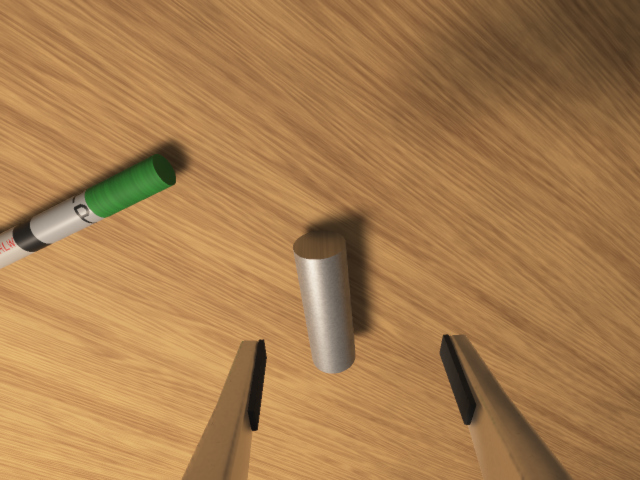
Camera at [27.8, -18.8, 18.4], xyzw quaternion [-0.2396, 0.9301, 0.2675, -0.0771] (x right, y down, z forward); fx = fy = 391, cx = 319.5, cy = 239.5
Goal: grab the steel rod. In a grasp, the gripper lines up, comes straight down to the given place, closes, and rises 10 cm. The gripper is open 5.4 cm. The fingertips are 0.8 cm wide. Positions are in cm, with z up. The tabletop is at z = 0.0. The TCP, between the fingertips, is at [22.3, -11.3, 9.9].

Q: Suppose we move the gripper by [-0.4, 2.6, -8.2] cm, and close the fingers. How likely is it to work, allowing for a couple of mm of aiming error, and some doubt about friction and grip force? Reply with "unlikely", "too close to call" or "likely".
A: too close to call
